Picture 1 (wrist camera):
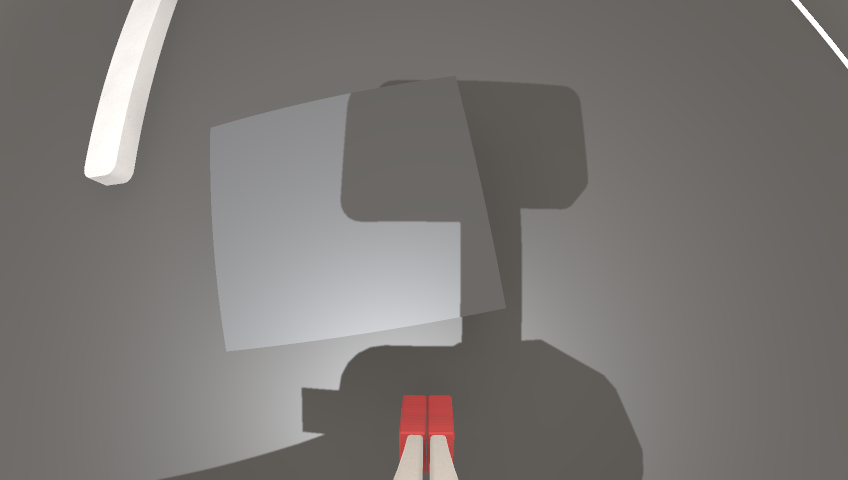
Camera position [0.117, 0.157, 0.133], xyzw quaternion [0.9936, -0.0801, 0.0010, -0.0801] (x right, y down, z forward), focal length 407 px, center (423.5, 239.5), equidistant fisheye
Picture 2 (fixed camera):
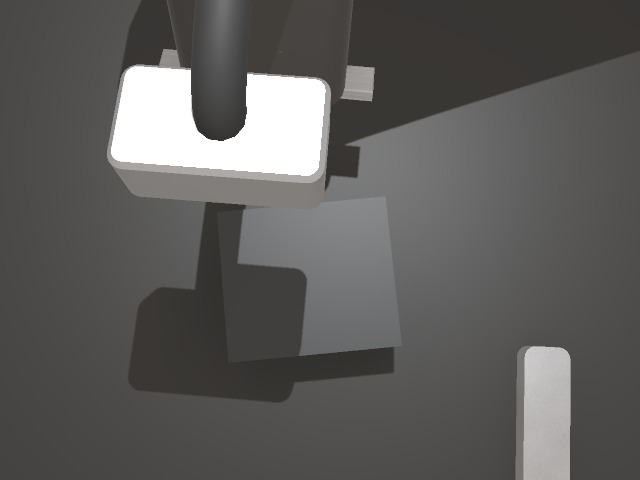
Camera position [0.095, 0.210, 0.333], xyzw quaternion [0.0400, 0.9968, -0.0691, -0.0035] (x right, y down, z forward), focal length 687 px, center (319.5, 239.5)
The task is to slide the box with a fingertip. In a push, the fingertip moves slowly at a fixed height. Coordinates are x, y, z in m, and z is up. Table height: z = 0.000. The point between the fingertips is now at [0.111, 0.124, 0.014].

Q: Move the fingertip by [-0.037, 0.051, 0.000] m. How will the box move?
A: It slides, and turns clockwise by about 30° (seen from above).

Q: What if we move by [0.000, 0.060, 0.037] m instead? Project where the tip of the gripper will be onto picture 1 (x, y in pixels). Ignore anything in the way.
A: [381, 181]
